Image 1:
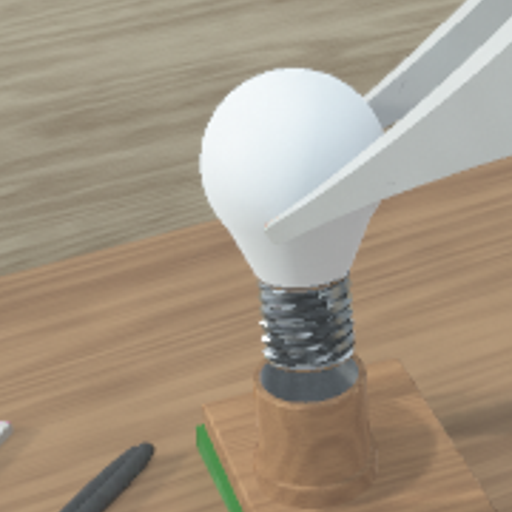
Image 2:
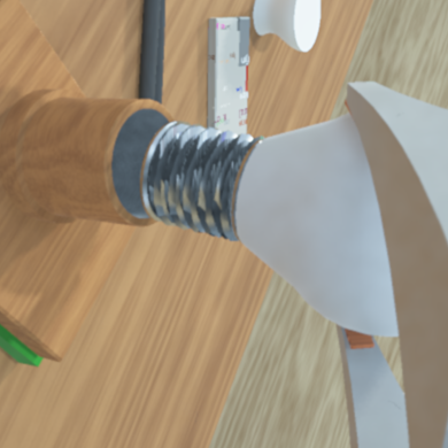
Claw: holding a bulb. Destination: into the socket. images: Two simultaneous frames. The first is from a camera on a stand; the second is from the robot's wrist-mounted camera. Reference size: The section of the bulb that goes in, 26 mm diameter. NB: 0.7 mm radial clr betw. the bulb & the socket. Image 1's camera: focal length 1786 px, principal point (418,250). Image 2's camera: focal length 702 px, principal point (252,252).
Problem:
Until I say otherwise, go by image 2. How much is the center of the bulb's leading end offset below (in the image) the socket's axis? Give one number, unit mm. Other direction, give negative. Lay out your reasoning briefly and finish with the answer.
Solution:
Leading end at (166,171), socket at (147,164)
Gap along the axis ≈ 5.7 mm
Pushed straight in, it lands at (148,169)
Its miss has a component of 5.8 px down in the image
Scale that way ≈ 4.02 px/mm
Offset = 5.8 / 4.02 = 1.4 mm
=> 1.4

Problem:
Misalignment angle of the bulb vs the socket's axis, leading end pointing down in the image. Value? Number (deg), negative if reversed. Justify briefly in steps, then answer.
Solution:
Leading end at (166,171)
50 mm back along its center line: (359,215)
If it were straight, that would be at (357,187)
The difference has a component of 27.4 px down in the image
At about 4.64 px/mm, that's 27.4 / 4.64 = 5.9 mm
Its back end leans asin(5.9 / 50) = 7° that way, so its leading end points up in the image
=> -7

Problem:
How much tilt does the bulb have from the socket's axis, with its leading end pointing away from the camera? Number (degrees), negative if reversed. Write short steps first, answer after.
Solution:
If it were straight, the bulb would be seen about 54° from end-on
It's seen about 59° from end-on
Its back end leans 59 - 54 = 5° farther from the camera, so its leading end points closer to the camera
=> -5
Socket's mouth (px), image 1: (309,373)
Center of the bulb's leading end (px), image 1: (310,354)
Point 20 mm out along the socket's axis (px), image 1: (304,313)
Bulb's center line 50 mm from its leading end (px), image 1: (296,185)
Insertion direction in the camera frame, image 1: [0.03, 0.85, 0.52]
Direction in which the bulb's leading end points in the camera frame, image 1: [0.05, 0.92, 0.39]
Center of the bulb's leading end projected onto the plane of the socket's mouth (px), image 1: (311,370)

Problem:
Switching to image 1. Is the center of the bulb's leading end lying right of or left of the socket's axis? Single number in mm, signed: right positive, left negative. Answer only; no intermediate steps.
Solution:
0.6

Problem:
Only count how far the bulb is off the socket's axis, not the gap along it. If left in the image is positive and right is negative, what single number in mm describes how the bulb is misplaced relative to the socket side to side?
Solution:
-0.6 mm
